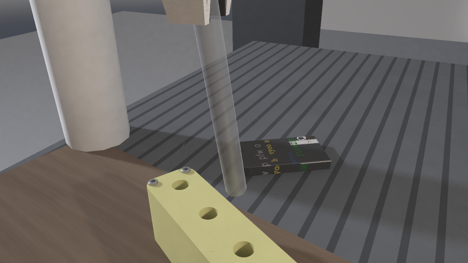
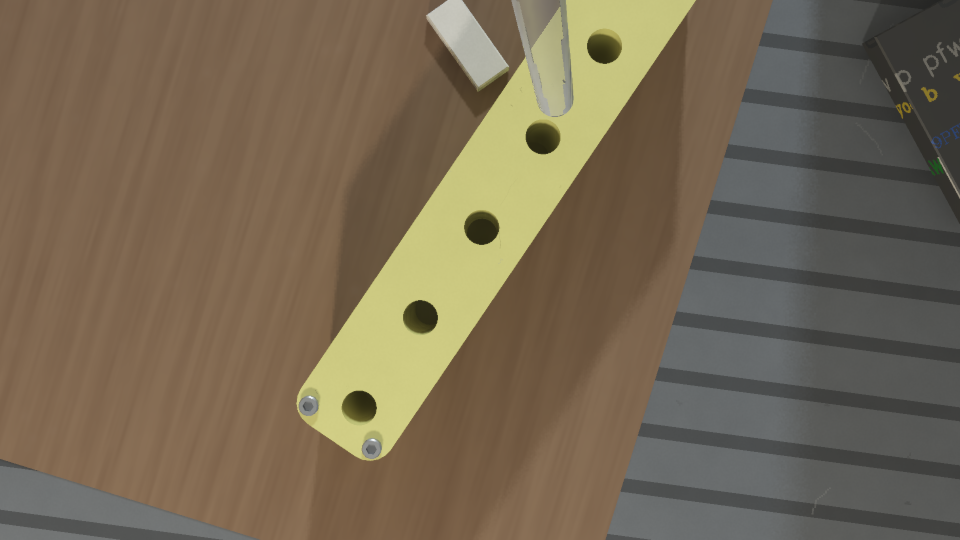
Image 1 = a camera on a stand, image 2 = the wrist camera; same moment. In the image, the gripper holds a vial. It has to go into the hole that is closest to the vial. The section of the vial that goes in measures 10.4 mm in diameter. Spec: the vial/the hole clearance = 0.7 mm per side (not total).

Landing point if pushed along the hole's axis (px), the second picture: [544, 125]
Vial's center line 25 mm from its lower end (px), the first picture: [229, 150]
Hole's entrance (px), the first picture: [243, 249]

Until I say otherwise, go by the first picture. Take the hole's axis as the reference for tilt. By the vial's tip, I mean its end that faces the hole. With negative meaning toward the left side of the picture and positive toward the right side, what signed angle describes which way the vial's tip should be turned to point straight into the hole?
-7°

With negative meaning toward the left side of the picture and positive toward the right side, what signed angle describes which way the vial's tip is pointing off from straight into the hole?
+7°
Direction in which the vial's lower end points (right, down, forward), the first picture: [0.13, 0.82, 0.56]
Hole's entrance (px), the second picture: [543, 136]
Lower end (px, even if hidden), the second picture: [555, 99]
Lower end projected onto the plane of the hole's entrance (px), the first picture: [237, 246]

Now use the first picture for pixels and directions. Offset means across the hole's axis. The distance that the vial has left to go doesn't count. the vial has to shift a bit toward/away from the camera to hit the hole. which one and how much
toward, 1.9 mm

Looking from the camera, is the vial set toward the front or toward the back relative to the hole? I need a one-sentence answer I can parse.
It is set toward the back.

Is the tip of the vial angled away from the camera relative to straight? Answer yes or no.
yes

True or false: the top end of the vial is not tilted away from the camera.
True
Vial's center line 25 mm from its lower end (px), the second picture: [550, 71]
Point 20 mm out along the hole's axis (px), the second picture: [548, 125]
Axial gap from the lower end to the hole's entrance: 38.1 mm
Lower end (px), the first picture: [236, 190]

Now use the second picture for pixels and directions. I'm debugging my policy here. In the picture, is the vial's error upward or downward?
Upward

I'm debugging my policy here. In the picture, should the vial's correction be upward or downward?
Downward
